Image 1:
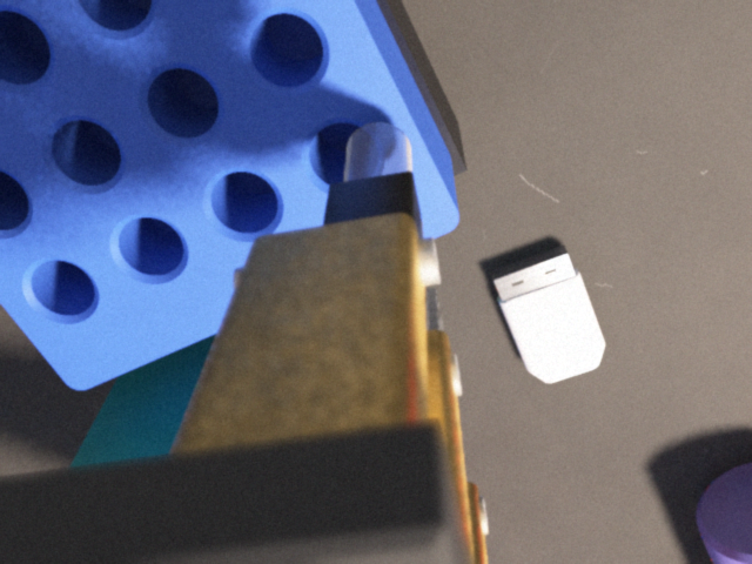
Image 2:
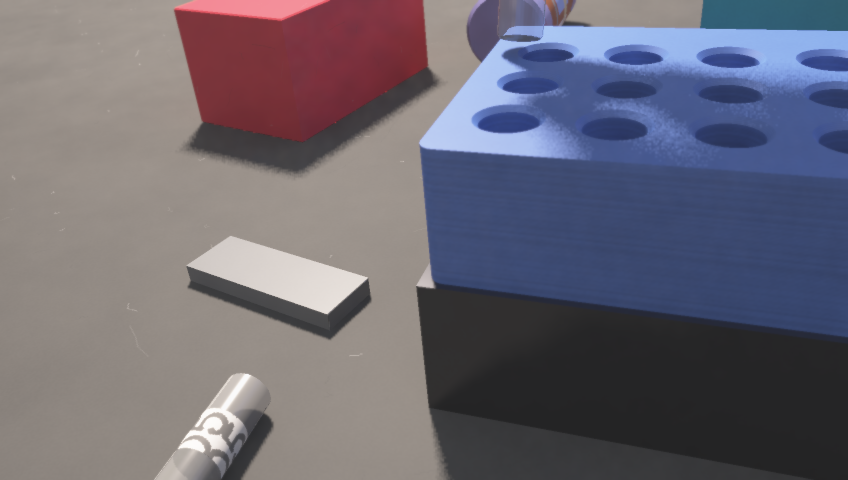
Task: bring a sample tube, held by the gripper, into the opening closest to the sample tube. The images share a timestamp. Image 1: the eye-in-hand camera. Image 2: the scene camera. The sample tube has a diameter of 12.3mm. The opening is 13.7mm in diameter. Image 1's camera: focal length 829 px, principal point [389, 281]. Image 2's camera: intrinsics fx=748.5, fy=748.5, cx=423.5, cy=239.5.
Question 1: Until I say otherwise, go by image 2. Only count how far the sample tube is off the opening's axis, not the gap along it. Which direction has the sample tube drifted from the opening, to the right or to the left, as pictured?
It has drifted to the left.
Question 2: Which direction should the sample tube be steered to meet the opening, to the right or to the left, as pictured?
It should be steered to the right.
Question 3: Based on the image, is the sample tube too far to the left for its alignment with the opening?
Yes
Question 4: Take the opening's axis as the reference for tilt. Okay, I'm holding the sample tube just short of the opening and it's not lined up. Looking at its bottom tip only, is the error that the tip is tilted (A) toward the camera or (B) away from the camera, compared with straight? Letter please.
A
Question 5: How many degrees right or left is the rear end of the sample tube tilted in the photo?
4° right.
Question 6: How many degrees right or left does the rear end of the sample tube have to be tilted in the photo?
4° left.
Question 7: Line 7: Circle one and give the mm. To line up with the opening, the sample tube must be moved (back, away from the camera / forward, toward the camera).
Forward, toward the camera, 2.0 mm
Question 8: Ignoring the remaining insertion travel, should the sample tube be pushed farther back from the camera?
No.
